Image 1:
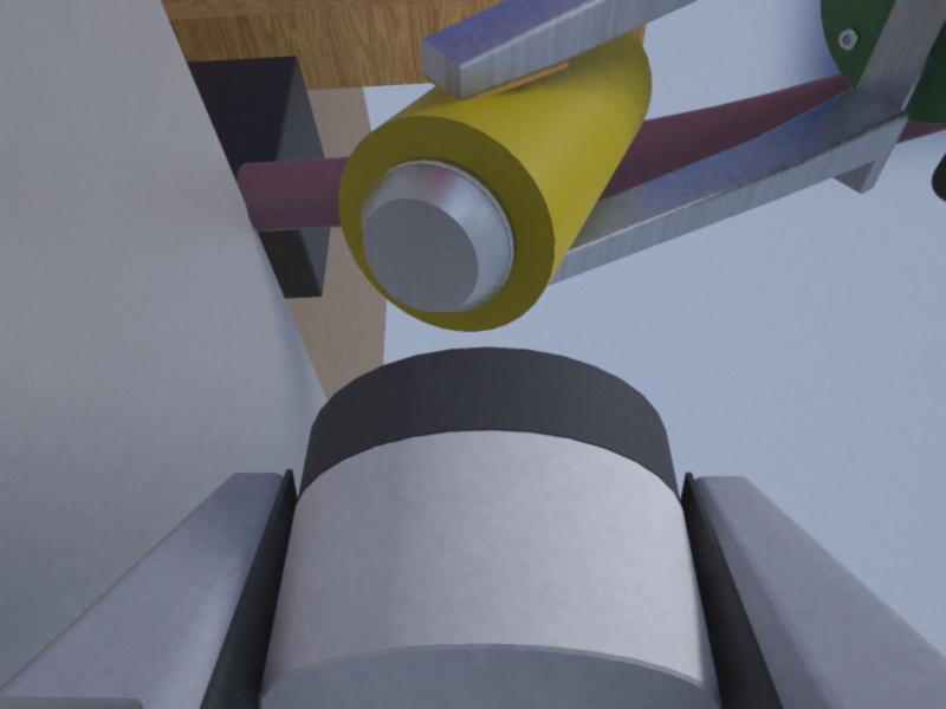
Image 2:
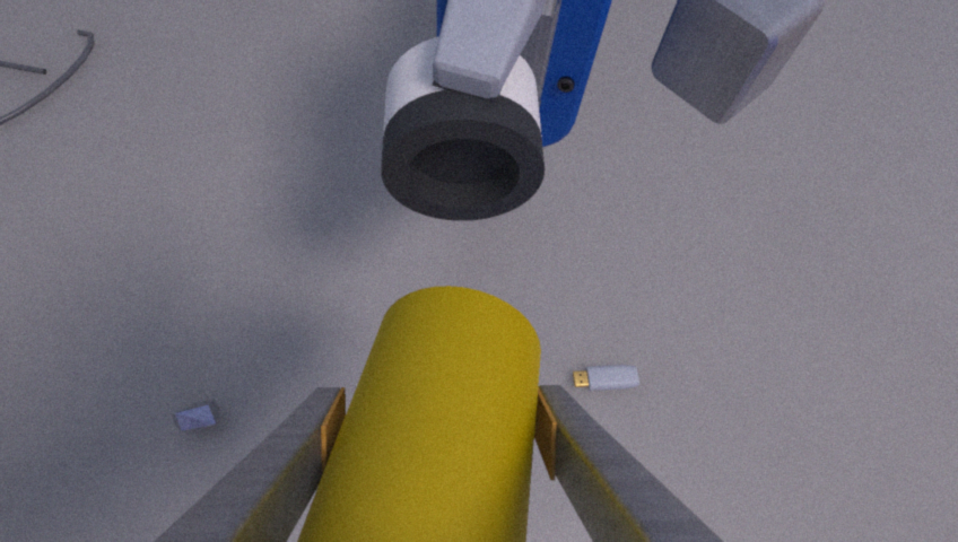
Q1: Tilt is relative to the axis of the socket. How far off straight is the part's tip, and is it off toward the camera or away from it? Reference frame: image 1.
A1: 10°, toward the camera
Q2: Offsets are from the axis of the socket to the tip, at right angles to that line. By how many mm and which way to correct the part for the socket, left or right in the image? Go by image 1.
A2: 8.7 mm right
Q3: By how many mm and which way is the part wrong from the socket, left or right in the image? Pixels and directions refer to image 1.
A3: 8.7 mm left
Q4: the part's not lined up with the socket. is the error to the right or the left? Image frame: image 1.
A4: to the left
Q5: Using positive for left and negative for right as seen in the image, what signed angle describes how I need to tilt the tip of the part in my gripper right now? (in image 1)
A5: -22°
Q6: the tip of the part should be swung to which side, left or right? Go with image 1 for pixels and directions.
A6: right
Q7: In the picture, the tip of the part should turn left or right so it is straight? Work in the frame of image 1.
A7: right
